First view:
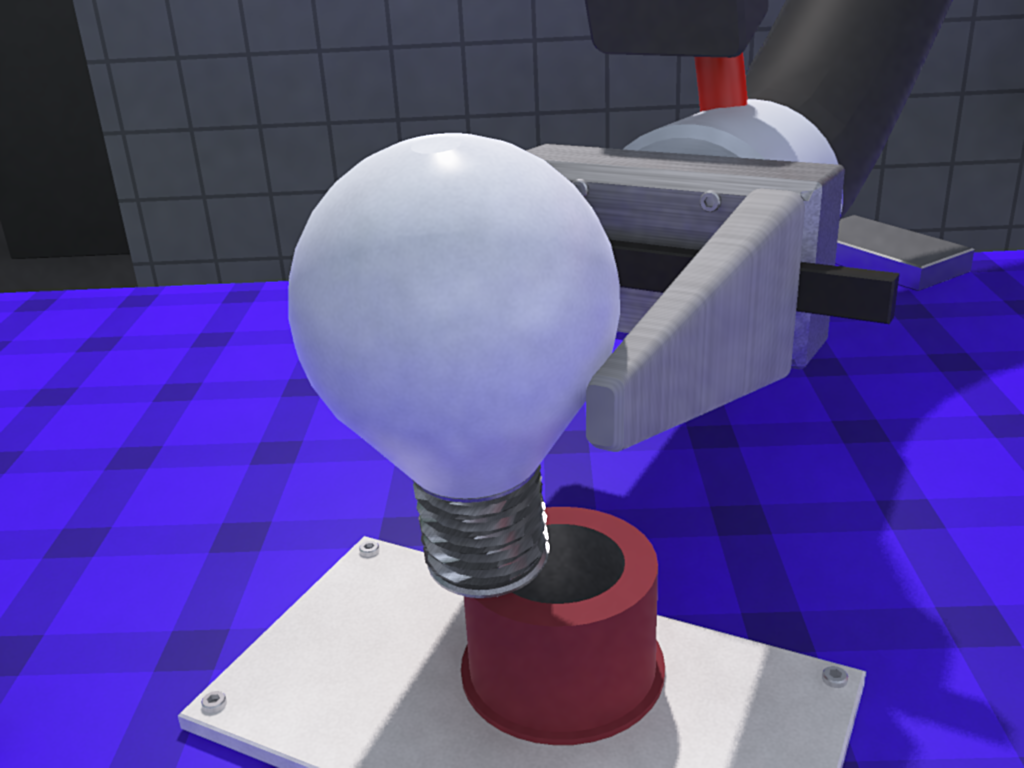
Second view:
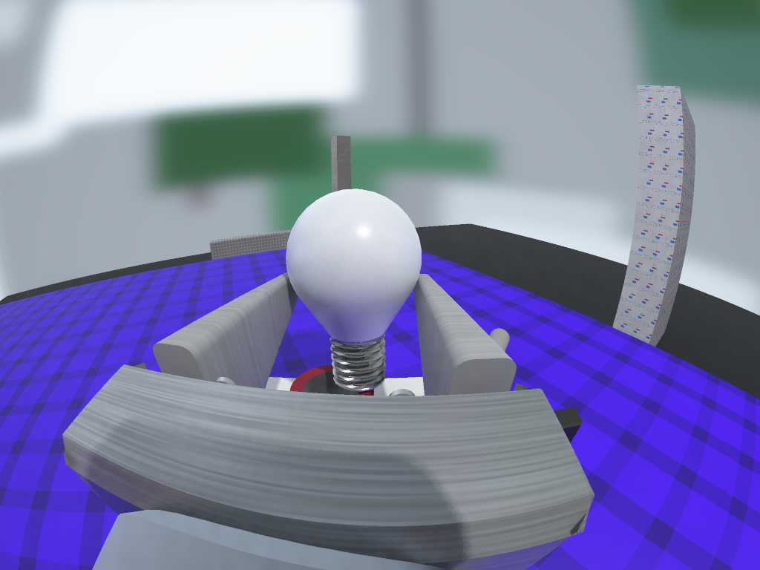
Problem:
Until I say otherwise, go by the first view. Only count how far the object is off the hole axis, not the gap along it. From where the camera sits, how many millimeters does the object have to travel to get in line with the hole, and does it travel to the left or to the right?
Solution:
14.7 mm, to the right
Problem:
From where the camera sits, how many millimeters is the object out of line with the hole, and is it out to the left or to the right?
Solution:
14.7 mm, to the left
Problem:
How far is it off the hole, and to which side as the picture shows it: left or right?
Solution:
14.7 mm to the left
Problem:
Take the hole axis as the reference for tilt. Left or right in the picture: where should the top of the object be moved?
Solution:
Right
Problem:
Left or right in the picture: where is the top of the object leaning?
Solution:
Left
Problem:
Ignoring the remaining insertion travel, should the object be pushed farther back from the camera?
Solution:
No.
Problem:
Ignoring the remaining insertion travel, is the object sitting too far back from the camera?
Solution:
Yes.
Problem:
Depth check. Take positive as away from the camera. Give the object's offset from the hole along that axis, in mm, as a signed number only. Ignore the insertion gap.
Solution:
+0.9
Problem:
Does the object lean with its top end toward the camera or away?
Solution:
toward
